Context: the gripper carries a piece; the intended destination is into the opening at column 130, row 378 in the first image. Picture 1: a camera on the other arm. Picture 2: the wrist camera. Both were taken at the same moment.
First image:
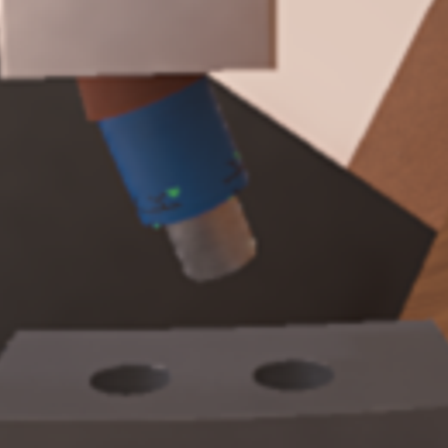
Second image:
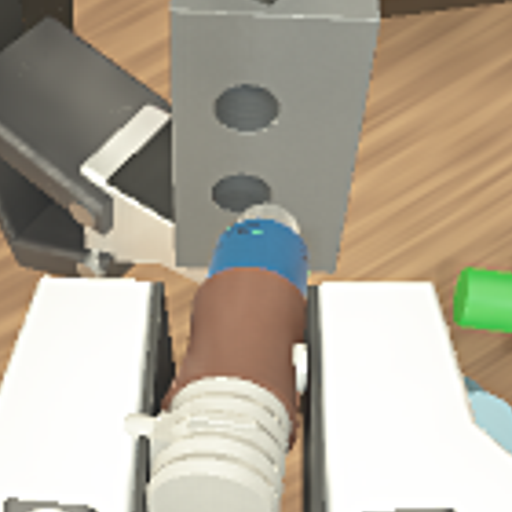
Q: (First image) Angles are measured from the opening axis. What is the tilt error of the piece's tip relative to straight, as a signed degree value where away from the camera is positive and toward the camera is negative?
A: +6°
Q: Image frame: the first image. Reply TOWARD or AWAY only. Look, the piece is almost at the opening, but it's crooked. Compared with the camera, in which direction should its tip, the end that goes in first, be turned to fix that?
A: TOWARD
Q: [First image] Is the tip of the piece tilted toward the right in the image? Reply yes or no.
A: yes
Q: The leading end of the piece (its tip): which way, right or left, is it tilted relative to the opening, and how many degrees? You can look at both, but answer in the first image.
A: Right, 21°
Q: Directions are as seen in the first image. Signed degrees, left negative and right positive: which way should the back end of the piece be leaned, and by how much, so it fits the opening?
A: +21°
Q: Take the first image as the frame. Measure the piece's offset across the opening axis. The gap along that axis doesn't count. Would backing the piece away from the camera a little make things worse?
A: Yes
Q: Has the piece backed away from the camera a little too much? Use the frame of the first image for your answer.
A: Yes
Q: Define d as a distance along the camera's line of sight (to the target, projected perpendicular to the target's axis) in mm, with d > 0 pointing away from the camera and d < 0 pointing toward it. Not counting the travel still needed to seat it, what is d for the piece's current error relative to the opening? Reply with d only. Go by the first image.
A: 2
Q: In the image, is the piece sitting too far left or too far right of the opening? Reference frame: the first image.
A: Right
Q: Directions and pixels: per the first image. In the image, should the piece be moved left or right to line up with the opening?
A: Left
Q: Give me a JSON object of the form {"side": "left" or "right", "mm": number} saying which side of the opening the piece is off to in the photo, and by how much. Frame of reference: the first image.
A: {"side": "right", "mm": 8}
